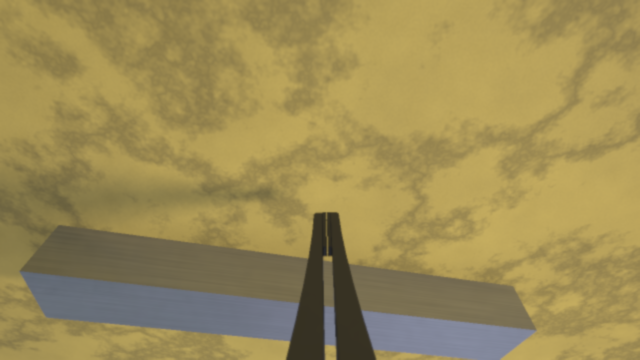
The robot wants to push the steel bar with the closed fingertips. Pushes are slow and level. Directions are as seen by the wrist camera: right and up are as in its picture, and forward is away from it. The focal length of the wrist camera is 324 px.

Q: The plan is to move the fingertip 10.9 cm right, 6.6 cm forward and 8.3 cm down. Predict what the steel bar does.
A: It slides, and turns clockwise by about 10° (seen from above).

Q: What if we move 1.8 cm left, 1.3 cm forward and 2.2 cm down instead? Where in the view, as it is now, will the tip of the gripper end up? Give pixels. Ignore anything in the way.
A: [286, 261]
